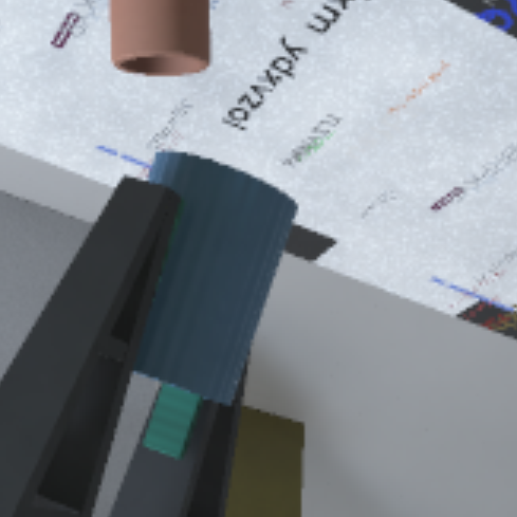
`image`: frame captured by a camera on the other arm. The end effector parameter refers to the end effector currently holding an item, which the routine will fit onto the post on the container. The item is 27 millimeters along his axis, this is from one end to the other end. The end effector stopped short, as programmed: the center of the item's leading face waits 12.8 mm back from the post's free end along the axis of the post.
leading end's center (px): (227, 181)
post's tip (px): (161, 65)
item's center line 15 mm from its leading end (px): (189, 295)
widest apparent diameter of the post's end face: 99 px
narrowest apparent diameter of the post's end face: 23 px
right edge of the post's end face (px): (210, 65)
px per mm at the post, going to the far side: 1.9
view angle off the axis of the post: 78°
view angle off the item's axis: 79°
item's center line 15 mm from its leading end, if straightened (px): (229, 302)
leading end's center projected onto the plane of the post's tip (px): (225, 74)
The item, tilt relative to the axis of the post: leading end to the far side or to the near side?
far side
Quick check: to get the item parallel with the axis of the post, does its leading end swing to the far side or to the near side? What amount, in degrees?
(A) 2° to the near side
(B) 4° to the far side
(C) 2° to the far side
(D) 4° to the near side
D
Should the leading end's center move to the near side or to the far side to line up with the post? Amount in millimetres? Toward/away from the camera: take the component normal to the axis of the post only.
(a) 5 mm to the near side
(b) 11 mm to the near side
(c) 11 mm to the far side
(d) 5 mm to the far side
a
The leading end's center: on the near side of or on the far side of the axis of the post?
far side
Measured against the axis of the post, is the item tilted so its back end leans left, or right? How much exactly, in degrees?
20° left
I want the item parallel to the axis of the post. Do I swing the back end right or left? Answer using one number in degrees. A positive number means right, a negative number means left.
20
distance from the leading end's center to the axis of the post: 9 mm
